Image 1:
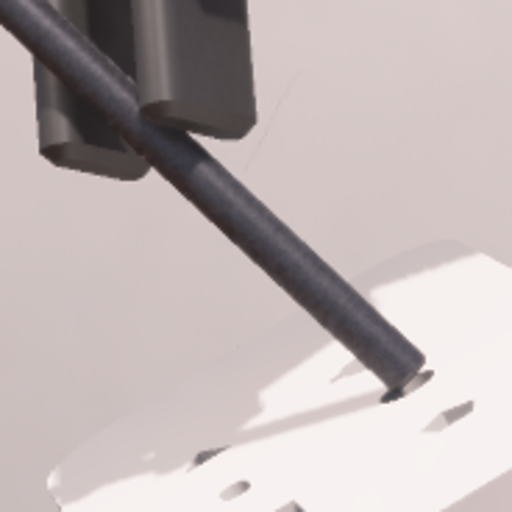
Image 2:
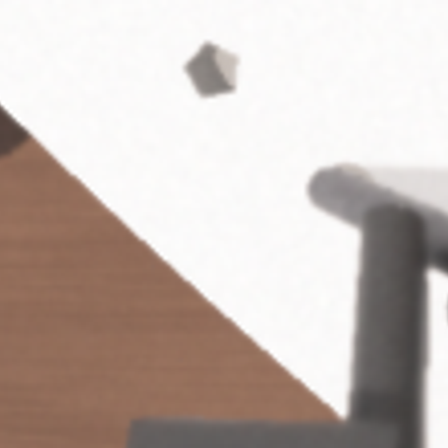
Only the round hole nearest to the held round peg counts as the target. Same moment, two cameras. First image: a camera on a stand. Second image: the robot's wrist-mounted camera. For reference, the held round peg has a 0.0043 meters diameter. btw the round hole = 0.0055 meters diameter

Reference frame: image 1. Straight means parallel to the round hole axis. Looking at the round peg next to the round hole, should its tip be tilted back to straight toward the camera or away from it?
Its tip should be tilted back away from the camera.

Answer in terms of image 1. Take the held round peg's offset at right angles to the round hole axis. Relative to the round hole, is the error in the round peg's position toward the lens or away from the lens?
Toward the lens

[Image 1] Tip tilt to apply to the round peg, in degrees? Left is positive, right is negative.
+17°

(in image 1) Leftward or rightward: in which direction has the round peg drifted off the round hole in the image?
Rightward

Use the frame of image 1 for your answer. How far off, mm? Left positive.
-0.8 mm
